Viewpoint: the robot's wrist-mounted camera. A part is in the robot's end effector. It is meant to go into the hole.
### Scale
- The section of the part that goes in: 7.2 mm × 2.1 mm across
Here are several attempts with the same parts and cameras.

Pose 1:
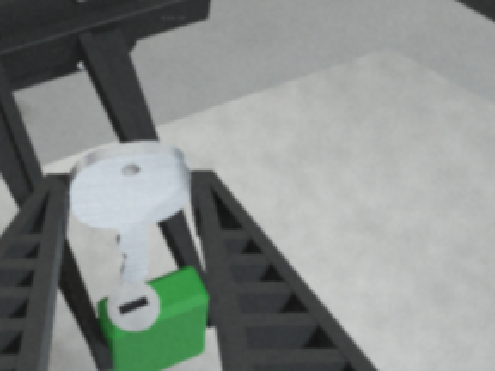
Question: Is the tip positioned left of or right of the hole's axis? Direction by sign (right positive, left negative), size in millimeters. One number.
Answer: 0
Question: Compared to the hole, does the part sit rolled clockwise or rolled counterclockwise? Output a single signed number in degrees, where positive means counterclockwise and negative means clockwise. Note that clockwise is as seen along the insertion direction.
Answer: -14
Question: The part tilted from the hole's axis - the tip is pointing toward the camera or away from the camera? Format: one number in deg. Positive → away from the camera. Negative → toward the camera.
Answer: 0
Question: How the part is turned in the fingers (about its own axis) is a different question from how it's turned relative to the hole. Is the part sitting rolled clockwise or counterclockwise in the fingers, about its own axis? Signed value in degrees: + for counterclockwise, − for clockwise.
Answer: 7

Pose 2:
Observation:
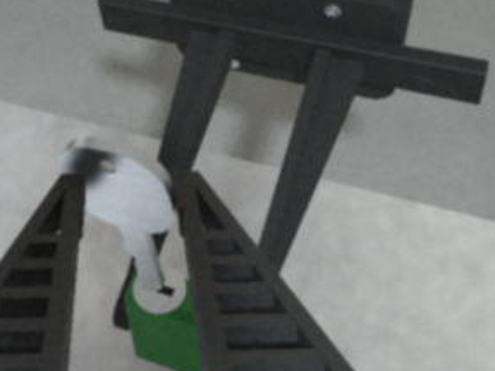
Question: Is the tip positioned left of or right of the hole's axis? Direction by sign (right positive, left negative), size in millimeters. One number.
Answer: -2
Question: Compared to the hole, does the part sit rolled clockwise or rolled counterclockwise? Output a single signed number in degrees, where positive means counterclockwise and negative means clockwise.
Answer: -2
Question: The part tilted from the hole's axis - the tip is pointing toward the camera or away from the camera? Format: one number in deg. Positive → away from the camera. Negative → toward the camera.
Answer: -3
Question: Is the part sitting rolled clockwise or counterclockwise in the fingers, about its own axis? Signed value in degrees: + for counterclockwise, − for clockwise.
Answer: -26

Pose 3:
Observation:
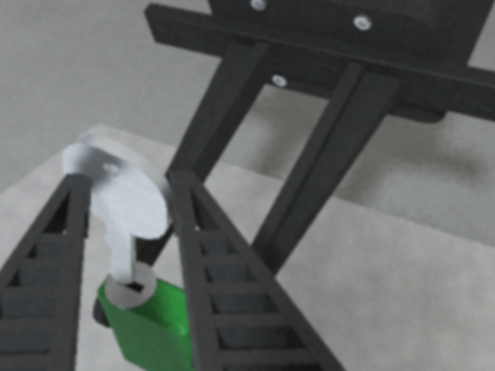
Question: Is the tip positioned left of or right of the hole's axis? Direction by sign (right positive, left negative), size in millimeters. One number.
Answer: -2
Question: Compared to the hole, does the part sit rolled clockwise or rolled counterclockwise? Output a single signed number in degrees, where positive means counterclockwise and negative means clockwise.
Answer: 3
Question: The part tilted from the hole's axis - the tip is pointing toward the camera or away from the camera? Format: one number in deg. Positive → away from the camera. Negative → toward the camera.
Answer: 12
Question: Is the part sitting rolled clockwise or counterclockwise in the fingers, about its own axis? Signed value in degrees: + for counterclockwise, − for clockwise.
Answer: -32
